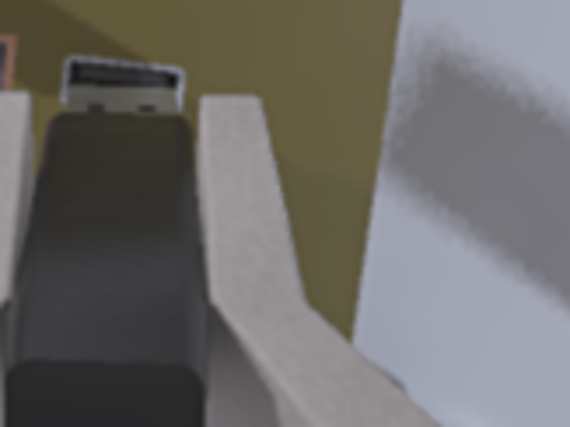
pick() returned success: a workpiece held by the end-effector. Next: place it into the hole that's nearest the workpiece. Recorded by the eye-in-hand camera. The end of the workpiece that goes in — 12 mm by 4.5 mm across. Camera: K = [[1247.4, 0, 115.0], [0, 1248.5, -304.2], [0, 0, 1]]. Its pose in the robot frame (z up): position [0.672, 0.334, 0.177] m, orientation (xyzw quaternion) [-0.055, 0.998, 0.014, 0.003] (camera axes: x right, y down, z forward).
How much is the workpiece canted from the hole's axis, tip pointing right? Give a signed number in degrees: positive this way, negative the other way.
1
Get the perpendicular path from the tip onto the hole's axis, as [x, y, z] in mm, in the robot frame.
[0.1, -0.9, 0.1]
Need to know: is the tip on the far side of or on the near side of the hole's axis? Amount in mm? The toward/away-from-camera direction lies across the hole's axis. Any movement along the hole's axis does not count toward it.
Far side, 1.0 mm
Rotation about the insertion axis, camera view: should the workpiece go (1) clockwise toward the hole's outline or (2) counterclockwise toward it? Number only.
1
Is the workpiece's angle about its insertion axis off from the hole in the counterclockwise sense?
Yes.
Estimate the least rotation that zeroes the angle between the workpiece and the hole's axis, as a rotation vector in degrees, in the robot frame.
[-3, -1, 0]
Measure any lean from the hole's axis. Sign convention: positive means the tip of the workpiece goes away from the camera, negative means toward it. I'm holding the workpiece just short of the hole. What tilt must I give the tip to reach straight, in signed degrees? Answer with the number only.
-3
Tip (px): (122, 106)
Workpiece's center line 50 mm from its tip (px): (104, 407)
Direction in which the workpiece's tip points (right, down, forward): [0.03, -0.09, 1.00]
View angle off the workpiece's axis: 24°
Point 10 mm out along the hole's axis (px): (121, 129)
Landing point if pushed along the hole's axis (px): (122, 94)
